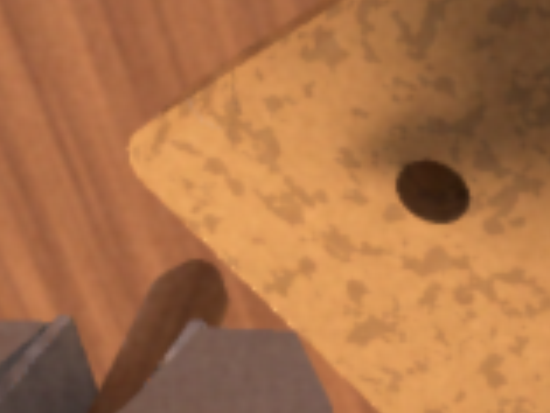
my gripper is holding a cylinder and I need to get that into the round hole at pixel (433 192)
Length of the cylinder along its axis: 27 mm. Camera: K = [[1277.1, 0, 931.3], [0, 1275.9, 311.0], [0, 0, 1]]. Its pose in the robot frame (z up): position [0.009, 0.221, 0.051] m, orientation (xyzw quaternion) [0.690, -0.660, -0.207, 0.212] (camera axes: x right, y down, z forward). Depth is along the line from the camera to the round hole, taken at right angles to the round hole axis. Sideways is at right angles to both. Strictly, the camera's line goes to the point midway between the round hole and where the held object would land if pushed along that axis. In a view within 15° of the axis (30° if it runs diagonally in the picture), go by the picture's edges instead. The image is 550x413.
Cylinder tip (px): [199, 276]
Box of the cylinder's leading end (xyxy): [176, 259, 221, 293]
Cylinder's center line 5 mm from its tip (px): [178, 322]
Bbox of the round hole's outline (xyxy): [395, 160, 470, 223]
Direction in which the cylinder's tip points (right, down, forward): [-0.23, -0.55, 0.80]
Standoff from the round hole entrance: 11.7 mm
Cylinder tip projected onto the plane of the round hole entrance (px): [281, 182]

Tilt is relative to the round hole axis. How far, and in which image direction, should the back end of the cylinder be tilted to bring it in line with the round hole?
9.6° to the left

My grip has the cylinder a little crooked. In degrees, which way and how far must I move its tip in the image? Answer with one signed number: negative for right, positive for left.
-9.6°

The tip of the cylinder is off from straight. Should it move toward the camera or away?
toward

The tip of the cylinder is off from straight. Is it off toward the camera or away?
away

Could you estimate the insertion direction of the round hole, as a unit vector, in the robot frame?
[0.00, 0.00, -1.00]

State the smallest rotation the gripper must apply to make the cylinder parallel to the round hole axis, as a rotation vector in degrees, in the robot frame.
[-13, -1, 0]
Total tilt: 13.4°
